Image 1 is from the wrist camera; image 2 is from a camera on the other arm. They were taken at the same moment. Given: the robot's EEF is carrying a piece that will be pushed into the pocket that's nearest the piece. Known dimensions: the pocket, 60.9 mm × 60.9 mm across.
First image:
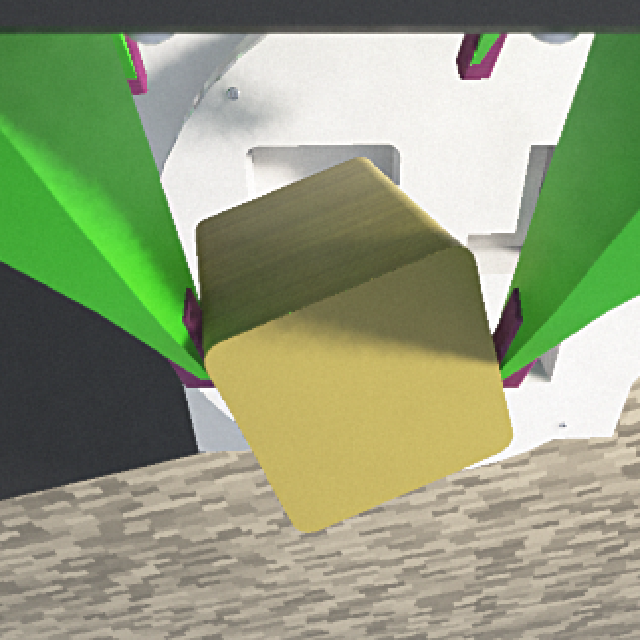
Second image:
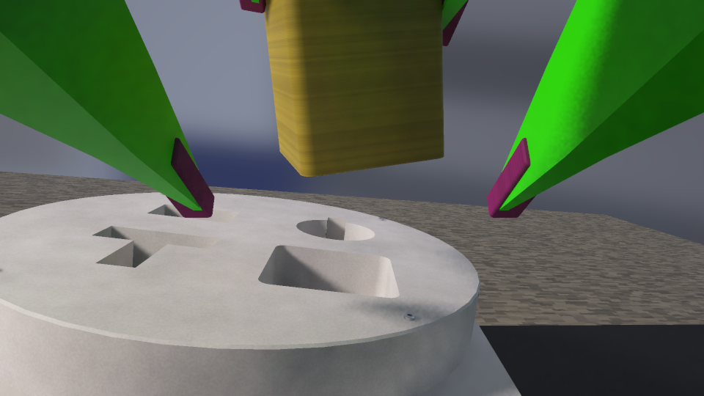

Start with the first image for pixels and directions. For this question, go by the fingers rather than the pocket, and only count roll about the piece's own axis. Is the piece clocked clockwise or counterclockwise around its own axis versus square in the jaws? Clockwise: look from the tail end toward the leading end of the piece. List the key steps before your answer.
Across its leading end, its midline runs from (229, 305) to (394, 237)
Square in the fingers, that would run from (221, 279) to (397, 263)
So it's rolled about 18° counterclockwise
=> counterclockwise

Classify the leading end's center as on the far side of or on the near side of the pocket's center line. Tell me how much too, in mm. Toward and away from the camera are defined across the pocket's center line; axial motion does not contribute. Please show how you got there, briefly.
The first image: leading end at (312, 271), pocket at (324, 218)
The second image: leading end at (355, 153), pocket at (331, 268)
Let g be the gap along the axis, d the offset away from the first image's camera, and s the offset to the right in the first image
s ≈ -5.0 mm
In the first image it looks 16.9 mm out along the axis: 0.44 g + 0.9 d + 0.02 s = 16.9
In the second image it looks 51.2 mm out along the axis: 0.95 g + 0.31 d + 0.01 s = 51.2
Solving: g = 56.9 mm, d = -8.9 mm
=> near side, 8.9 mm

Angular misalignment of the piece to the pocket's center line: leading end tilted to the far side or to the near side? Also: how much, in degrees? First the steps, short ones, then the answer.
Leading end at (312, 271)
50 mm back along its center line: (346, 342)
If it were straight, that would be at (312, 366)
The difference has a component of 19.7 px to the near side
At about 2.93 px/mm, that's 19.7 / 2.93 = 6.7 mm
Its tail end leans asin(6.7 / 50) = 8° that way, so its leading end points to the far side
=> far side, 8 degrees

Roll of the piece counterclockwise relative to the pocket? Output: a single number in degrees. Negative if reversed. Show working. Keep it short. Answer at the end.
Across its leading end, its midline runs from (229, 305) to (394, 237)
Matched to the pocket, that would run from (222, 281) to (397, 261)
So it's rolled about 17° counterclockwise
=> 17

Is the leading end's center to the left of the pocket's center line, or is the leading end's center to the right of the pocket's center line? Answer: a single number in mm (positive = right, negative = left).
-5.0

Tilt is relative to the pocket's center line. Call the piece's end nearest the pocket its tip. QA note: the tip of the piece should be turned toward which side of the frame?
Right

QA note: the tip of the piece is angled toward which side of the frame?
Left
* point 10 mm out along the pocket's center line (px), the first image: (325, 230)
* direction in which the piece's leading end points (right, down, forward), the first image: [-0.24, -0.50, 0.83]
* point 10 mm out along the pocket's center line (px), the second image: (333, 248)
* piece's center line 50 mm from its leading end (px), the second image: (347, 34)
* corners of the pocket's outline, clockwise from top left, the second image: (276, 244), (389, 257), (400, 299), (255, 282)
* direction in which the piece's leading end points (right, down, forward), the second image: [0.07, 0.95, 0.30]
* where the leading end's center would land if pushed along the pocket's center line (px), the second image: (340, 275)
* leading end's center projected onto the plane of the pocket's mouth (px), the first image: (312, 199)
